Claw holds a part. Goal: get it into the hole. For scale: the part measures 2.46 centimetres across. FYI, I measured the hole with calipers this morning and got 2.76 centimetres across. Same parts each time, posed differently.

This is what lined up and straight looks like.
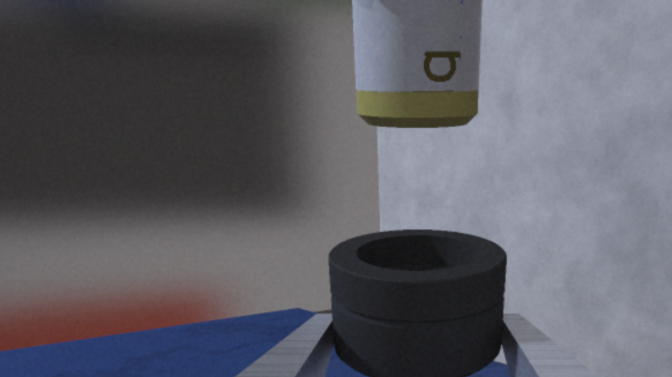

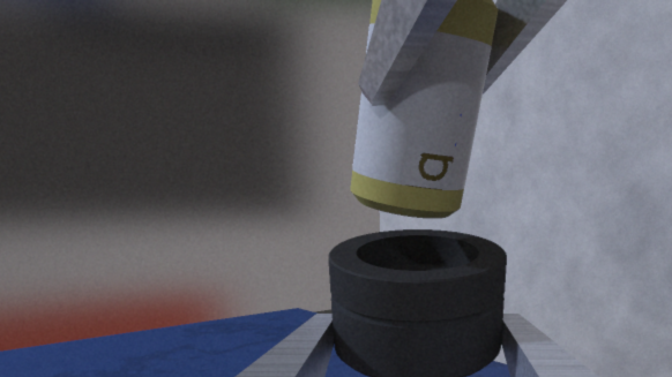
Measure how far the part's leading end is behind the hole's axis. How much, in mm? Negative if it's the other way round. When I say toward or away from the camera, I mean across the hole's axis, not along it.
+2
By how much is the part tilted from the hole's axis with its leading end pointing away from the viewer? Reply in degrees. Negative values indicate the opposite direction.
-2

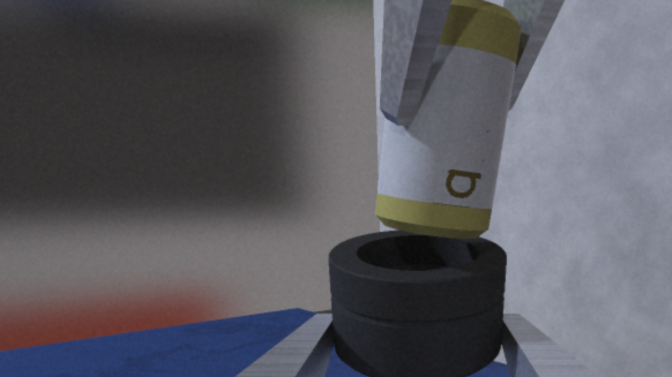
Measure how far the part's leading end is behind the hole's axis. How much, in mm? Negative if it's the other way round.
-3
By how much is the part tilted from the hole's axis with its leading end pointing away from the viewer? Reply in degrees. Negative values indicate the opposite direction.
-8

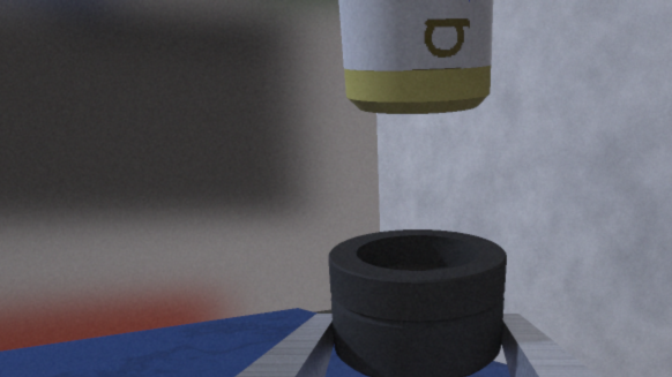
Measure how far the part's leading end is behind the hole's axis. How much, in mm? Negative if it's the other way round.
-19
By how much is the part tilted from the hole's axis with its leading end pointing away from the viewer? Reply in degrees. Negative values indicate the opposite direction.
+3
